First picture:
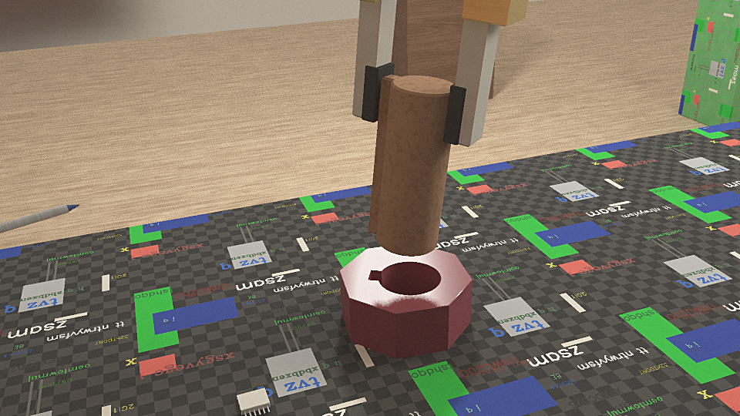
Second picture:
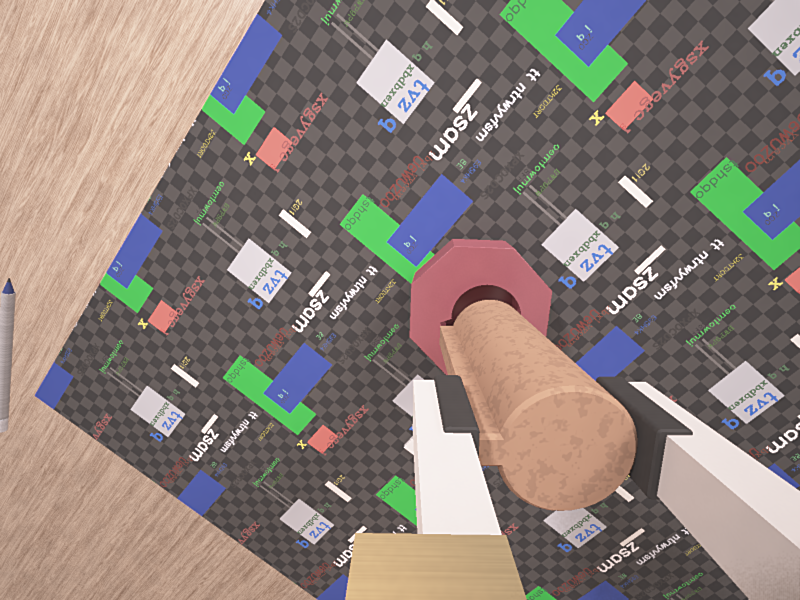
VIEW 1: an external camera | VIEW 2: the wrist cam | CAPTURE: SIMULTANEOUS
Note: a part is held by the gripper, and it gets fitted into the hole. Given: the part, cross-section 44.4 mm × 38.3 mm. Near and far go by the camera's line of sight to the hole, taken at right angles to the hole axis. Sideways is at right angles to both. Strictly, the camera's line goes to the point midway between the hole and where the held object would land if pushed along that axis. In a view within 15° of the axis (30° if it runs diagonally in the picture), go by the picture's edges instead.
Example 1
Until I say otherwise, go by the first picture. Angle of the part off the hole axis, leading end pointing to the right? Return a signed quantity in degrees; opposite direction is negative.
-6
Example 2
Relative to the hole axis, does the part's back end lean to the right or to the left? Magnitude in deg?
6° right
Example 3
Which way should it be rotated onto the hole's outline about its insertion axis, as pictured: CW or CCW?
CCW
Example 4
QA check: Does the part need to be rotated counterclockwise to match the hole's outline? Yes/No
Yes
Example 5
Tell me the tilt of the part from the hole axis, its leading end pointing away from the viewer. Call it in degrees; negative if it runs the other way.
0
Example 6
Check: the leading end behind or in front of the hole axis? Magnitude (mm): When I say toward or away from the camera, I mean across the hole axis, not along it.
1 mm behind
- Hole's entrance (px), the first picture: [409, 277]
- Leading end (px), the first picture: [406, 241]
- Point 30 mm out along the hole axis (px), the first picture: [409, 237]
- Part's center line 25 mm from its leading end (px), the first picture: [410, 206]
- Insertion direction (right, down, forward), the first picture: [0.03, 0.90, 0.44]
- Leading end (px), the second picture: [487, 334]
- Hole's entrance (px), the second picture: [485, 318]
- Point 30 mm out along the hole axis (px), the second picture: [492, 336]
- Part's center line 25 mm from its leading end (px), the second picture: [499, 351]
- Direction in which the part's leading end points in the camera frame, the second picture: [0.01, -0.21, 0.98]
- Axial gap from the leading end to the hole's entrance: 26 mm
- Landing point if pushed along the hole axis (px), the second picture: [482, 318]
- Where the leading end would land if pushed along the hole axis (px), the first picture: [406, 277]
